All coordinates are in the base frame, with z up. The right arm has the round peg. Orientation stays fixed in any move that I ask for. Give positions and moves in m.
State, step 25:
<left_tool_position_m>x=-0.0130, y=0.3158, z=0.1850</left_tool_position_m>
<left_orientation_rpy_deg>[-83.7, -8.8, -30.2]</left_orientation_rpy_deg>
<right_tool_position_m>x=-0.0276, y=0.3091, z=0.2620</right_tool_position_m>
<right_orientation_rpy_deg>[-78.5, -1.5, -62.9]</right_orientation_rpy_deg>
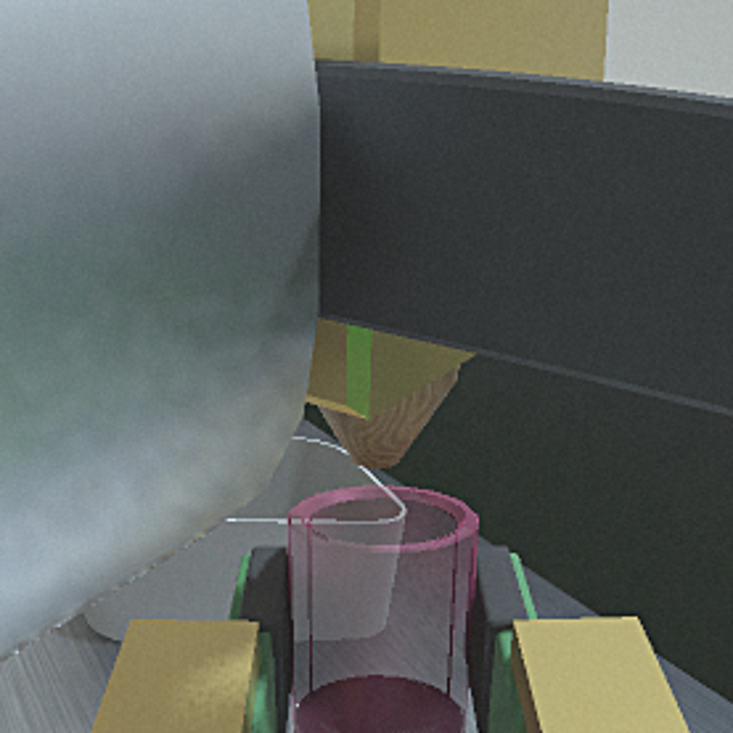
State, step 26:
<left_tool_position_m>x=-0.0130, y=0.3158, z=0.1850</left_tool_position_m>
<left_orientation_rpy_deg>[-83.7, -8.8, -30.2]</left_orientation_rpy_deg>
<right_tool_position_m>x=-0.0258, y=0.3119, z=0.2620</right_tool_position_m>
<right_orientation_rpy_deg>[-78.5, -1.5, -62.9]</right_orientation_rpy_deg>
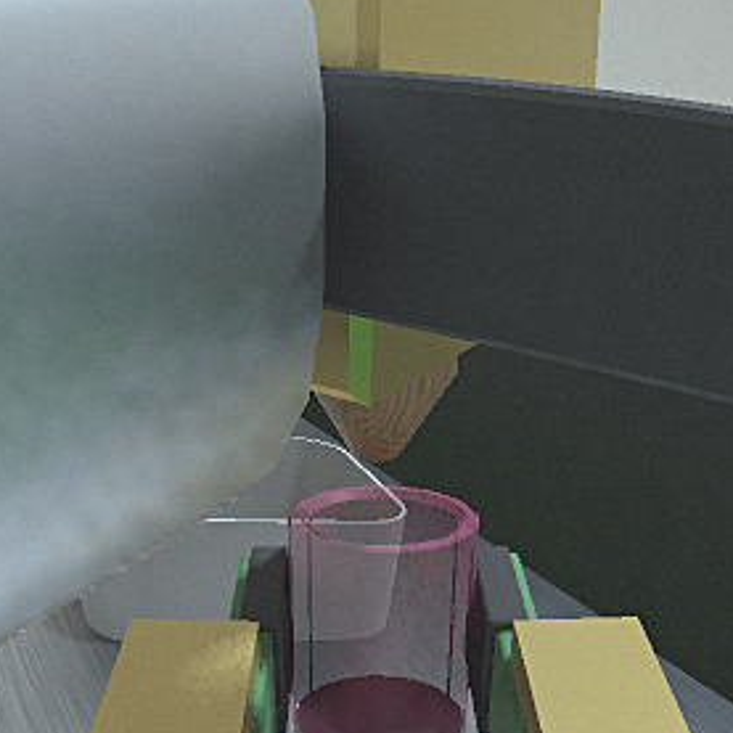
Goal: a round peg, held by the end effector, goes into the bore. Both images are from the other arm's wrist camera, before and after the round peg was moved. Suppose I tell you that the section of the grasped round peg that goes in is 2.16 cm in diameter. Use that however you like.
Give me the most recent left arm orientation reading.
[-83.7, -8.8, -30.2]
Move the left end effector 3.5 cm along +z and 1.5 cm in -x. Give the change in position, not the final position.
x=-0.0150, y=0.0000, z=0.0350
